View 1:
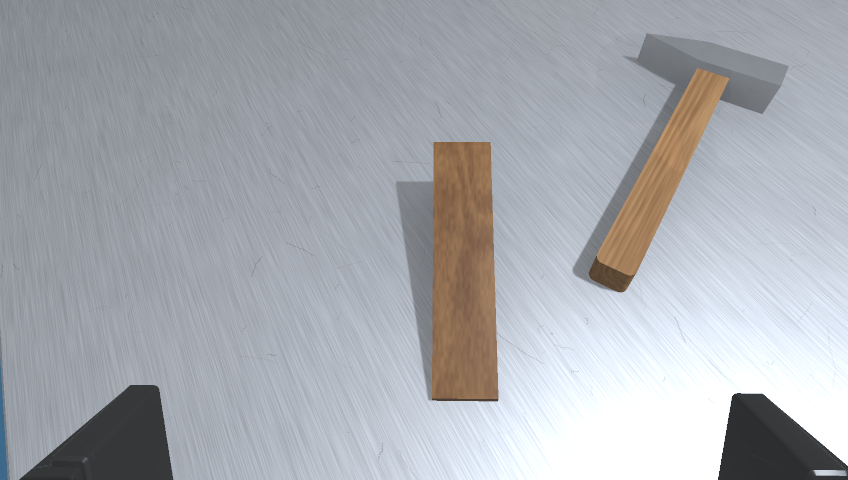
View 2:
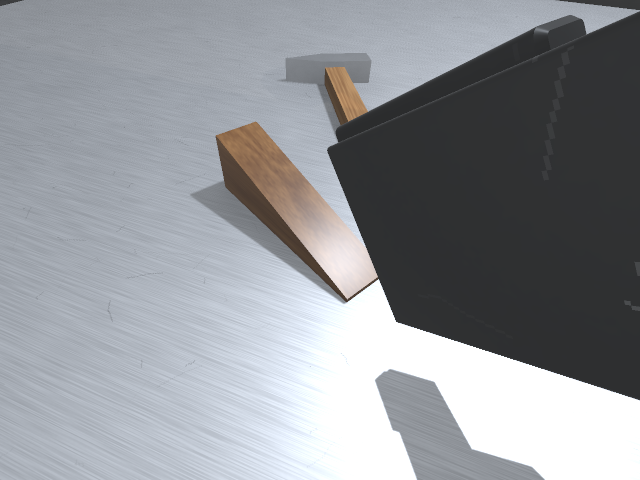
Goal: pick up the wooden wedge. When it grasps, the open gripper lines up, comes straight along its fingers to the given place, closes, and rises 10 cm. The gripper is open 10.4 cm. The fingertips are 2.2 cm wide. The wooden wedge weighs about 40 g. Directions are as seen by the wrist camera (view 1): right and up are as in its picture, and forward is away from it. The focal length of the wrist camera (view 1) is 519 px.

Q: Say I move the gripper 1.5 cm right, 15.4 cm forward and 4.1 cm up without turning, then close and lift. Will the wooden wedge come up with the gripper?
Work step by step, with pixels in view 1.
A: Open fingertips: [353, 235] and [568, 236]
Their height above the table: 1.5 cm
Way in: clear.
The fingers overlap it by 1.9 cm from their tips.
Width at the pads: 2.7 cm
Once gripped, the pads press on it head-on.
Weight: about 40 g
Center of mass: [462, 239]
The pads can hold that.
Answer: Yes
